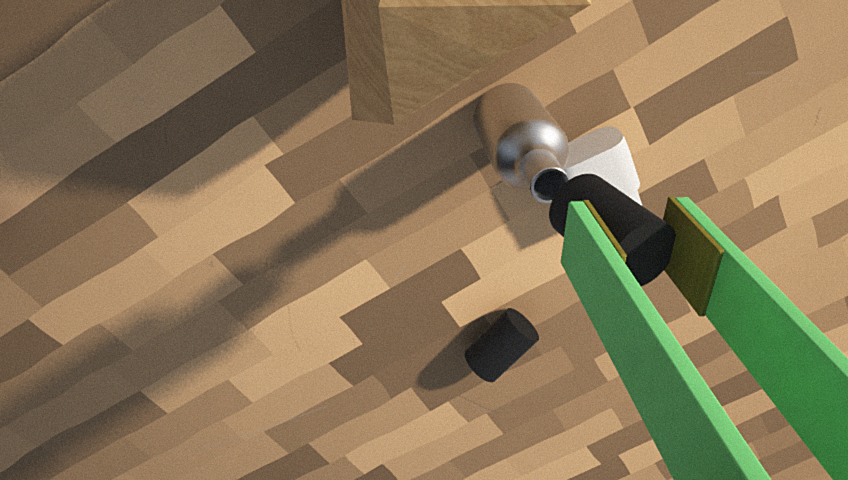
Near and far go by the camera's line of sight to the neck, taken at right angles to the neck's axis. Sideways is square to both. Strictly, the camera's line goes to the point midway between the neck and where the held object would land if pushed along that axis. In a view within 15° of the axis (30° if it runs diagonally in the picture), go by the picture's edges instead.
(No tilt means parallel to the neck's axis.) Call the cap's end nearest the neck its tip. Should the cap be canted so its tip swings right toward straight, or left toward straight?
Right
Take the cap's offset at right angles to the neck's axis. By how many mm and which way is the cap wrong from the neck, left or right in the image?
4 mm right
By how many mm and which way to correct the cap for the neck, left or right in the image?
4 mm left
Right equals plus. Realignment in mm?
-4 mm
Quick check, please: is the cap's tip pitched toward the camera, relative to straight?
Yes
